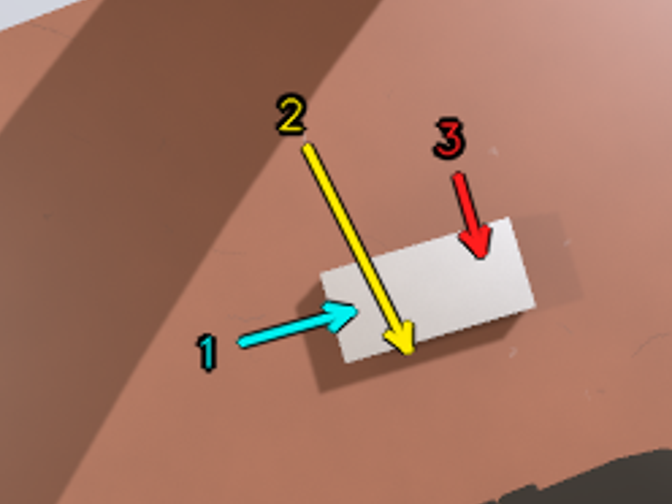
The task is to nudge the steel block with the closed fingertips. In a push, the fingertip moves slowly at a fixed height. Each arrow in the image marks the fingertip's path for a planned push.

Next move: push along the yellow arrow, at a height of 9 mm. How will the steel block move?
It slides, and turns counterclockwise by about 55° (seen from above).
